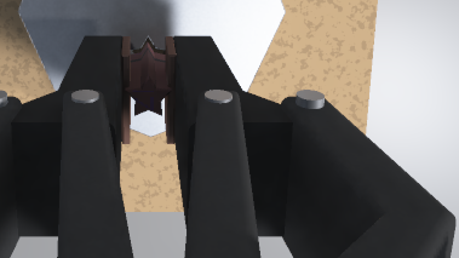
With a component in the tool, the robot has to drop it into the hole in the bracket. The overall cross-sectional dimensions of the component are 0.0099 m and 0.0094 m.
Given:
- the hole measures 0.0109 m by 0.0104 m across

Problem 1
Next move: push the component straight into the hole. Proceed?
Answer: Yes. It's lined up and straight, so guide it straight in.
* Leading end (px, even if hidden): x=147, y=60
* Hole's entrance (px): x=148, y=57
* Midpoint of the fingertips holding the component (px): x=147, y=77
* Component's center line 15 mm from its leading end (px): x=147, y=77
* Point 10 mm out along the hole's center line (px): x=148, y=68
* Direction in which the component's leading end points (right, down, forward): [0.01, -0.22, 0.97]
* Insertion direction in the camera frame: [0.01, -0.22, 0.98]
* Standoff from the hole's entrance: 2.5 mm
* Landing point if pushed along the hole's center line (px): x=147, y=57
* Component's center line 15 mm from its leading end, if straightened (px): x=147, y=77
